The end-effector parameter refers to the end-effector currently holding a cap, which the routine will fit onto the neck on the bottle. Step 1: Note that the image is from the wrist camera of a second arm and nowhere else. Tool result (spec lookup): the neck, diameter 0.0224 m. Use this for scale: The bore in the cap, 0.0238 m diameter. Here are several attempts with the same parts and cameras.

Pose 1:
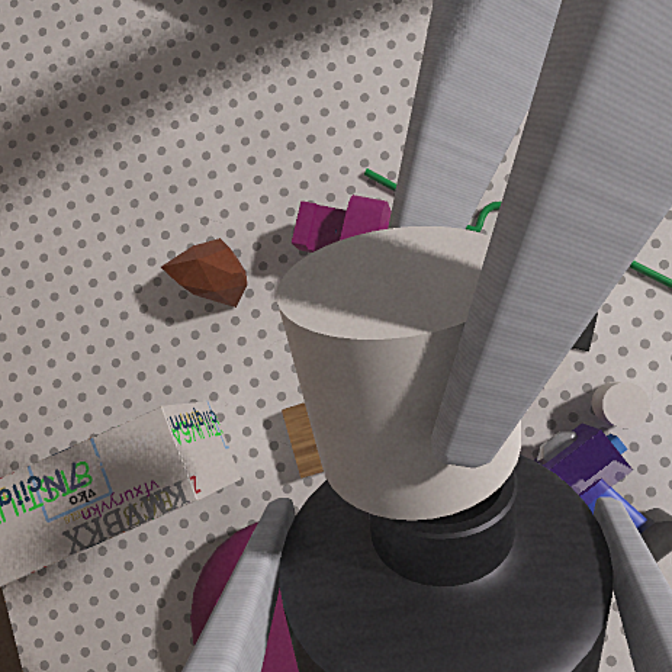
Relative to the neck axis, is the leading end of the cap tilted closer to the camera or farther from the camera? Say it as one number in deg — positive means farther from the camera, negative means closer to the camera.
+5

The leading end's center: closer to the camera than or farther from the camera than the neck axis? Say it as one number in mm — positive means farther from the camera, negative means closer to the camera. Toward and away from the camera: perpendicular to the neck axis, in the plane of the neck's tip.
-1

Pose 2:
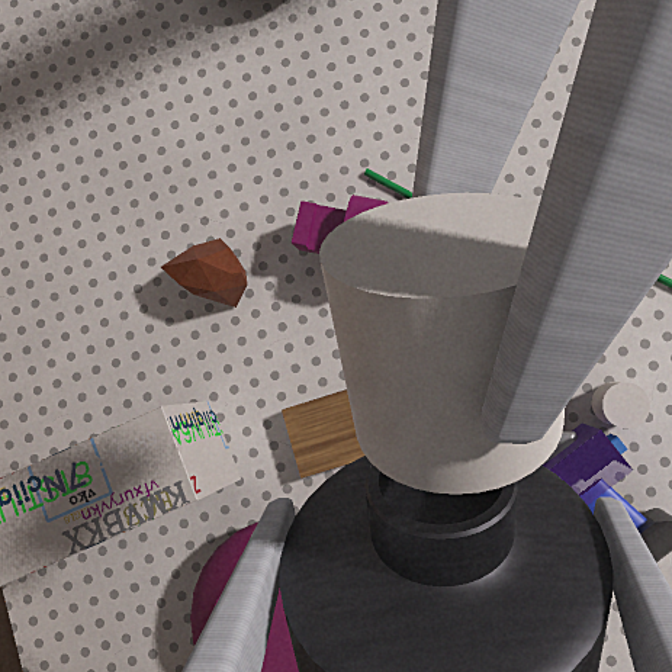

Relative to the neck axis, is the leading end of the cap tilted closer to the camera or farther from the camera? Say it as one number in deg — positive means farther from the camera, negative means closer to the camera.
+5

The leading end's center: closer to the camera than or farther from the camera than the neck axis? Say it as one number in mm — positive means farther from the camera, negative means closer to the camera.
-1

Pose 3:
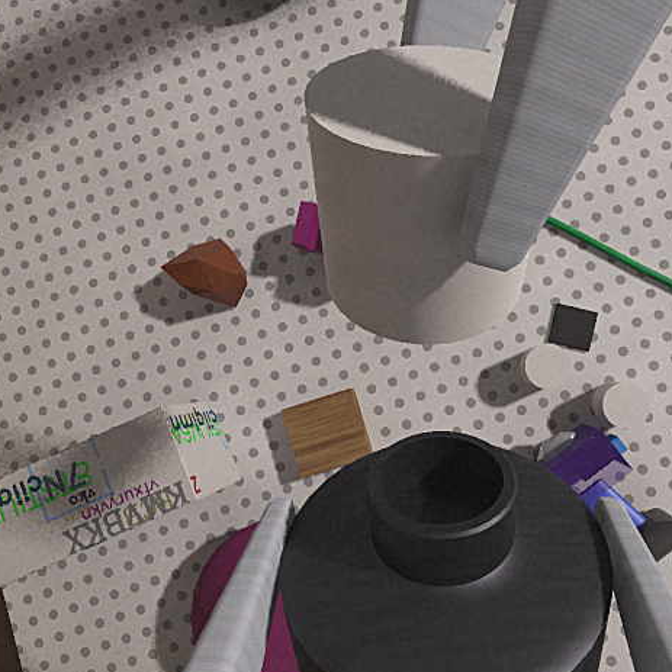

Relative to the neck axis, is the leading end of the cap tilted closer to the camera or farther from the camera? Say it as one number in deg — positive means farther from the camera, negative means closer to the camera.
+19

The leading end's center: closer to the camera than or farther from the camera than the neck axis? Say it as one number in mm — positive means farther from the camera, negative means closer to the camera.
+12

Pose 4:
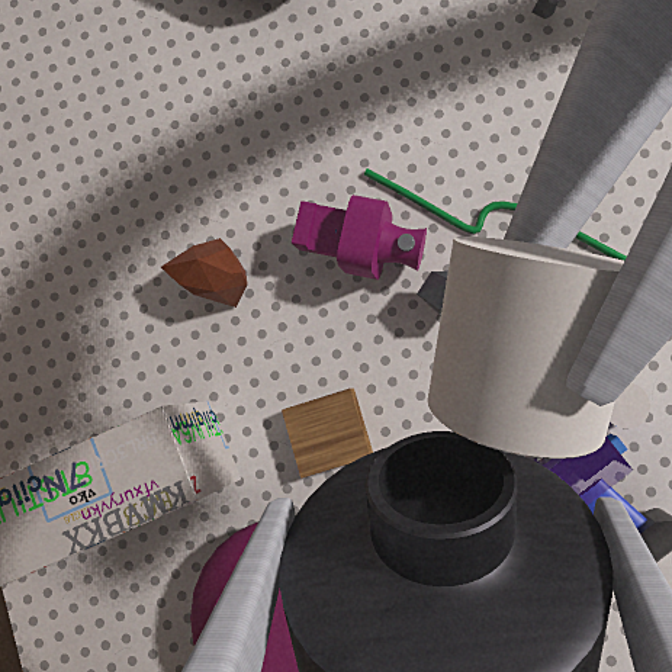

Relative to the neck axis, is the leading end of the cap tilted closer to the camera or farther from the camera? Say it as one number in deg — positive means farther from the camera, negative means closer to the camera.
-13

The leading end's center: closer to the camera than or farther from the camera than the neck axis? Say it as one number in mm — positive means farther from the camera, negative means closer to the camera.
+10

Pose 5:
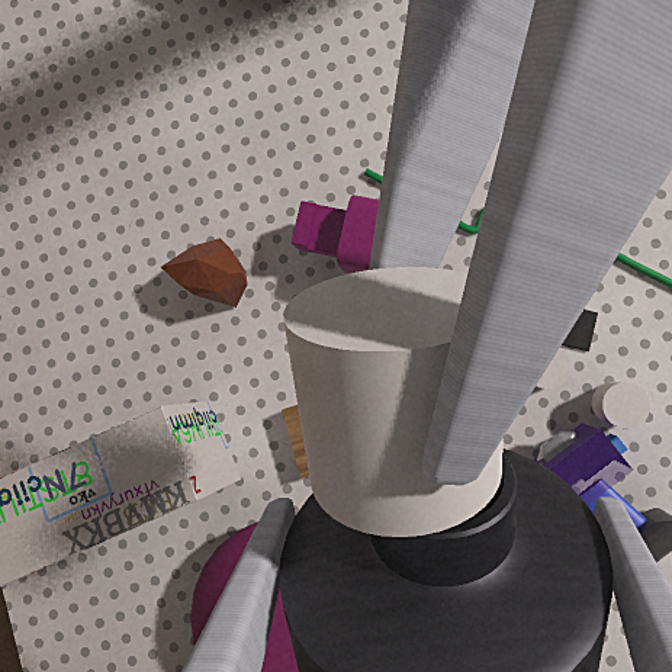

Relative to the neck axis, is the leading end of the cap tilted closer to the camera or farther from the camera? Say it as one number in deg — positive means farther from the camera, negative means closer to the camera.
-3

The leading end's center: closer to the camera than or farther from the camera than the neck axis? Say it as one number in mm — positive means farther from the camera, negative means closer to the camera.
0
